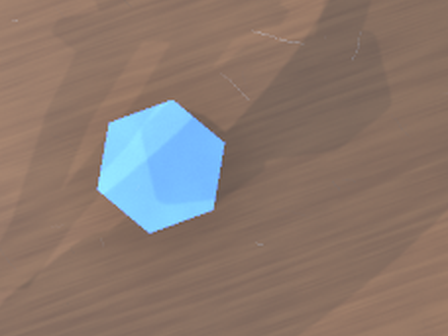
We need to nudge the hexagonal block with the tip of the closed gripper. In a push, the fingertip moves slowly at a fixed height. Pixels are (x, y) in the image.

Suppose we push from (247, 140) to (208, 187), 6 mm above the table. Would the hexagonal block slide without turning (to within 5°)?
No
